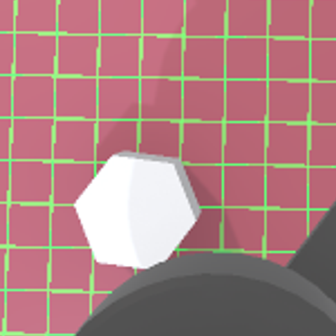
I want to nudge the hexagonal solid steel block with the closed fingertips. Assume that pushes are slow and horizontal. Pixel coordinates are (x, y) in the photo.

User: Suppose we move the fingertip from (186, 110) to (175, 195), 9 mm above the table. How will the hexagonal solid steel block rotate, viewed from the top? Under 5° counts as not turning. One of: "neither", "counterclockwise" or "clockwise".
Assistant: clockwise
